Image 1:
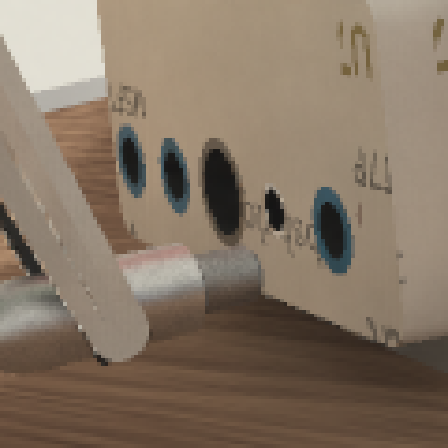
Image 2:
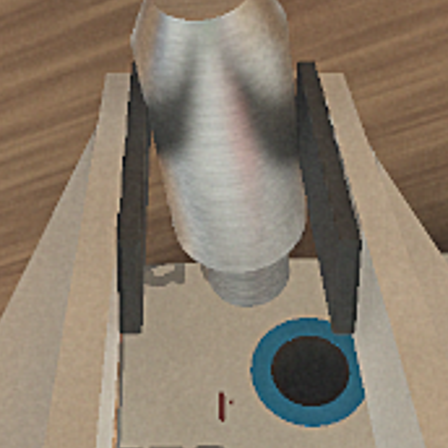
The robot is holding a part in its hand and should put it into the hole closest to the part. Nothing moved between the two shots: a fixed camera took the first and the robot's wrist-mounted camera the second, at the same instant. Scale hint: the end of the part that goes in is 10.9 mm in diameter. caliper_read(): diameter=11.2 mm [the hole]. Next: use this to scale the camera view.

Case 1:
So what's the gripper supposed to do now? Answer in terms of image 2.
Swing the part's tail end 4° right, pivoting on its leading end. Move the part 0.0083 m right and 0.0022 m closer to the camera. Then push it straight in.

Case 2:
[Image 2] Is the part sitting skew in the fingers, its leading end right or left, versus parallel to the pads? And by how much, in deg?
right, 8°

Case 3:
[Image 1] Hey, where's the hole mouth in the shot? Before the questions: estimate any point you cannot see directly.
(332, 230)

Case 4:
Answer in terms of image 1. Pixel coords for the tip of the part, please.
(253, 271)

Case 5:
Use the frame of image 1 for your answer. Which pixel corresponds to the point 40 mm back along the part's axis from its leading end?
(49, 319)

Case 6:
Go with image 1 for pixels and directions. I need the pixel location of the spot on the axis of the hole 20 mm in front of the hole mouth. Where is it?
(235, 250)

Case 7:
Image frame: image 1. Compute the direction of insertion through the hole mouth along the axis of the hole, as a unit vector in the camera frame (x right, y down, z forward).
[0.86, -0.17, 0.49]

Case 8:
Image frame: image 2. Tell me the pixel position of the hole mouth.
(310, 370)

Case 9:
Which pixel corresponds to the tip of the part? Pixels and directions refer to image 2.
(249, 277)

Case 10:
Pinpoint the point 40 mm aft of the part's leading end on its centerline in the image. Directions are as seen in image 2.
(216, 74)

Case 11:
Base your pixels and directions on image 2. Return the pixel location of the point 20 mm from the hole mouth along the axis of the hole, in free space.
(313, 294)

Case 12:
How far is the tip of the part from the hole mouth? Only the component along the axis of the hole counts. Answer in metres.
0.0202 m

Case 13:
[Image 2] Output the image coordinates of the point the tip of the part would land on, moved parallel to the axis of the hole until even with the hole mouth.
(252, 355)

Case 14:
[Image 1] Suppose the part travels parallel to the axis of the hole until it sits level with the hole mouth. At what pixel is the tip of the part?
(352, 251)

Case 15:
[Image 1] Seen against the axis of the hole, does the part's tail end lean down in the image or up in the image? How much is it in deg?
down, 1°

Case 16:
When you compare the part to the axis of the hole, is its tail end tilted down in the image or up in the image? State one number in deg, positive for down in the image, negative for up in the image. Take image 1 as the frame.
1

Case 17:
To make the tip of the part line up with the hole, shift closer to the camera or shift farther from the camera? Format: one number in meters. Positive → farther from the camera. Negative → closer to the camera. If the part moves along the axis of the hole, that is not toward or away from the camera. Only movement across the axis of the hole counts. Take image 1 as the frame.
0.0073
